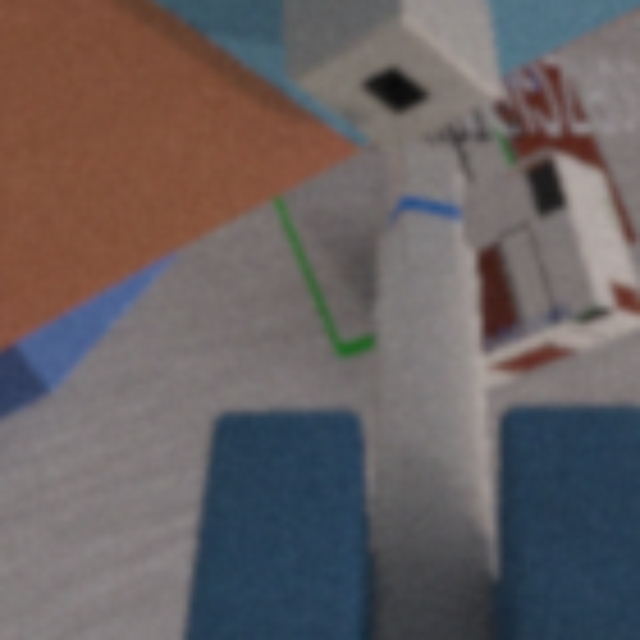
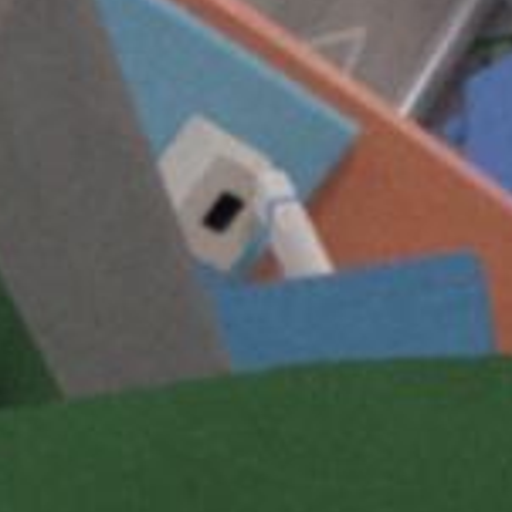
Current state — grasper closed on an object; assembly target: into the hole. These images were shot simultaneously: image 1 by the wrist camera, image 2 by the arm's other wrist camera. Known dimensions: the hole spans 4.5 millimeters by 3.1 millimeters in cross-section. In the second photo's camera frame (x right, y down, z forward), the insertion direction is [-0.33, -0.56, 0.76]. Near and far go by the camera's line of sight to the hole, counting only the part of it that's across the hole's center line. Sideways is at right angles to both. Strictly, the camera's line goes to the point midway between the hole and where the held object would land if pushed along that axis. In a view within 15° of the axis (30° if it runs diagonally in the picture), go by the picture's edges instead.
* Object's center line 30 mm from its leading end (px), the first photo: (432, 541)
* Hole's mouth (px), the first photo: (395, 90)
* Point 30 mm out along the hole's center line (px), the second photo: (327, 378)
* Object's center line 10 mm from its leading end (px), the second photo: (294, 243)
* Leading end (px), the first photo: (424, 156)
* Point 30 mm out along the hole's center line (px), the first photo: (431, 498)

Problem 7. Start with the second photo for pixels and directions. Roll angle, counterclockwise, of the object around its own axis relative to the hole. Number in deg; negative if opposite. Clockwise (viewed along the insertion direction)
35

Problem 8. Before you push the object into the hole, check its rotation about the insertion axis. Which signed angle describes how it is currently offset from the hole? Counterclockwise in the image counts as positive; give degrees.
+35°
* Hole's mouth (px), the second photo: (222, 212)
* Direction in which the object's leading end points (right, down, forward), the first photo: [0.01, -0.88, 0.47]

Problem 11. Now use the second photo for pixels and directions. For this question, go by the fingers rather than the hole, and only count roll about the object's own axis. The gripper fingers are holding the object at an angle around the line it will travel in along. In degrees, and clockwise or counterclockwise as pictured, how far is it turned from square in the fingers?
19 degrees, clockwise

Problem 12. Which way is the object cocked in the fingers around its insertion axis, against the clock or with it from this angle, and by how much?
With the clock, 19°

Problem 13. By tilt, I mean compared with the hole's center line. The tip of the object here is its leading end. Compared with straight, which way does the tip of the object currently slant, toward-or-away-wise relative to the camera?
Toward the camera

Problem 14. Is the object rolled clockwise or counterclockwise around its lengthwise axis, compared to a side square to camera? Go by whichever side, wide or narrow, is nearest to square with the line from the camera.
Clockwise
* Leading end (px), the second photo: (269, 189)

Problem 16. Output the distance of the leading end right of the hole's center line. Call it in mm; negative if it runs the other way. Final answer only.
5

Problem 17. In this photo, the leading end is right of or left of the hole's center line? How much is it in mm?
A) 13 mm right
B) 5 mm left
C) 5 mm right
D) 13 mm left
C
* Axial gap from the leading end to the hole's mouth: 2 mm

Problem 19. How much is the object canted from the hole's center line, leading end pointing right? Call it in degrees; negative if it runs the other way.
6

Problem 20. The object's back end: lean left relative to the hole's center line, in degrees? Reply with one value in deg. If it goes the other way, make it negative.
6
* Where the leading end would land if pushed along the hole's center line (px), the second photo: (263, 180)
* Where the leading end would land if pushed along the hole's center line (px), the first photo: (421, 133)
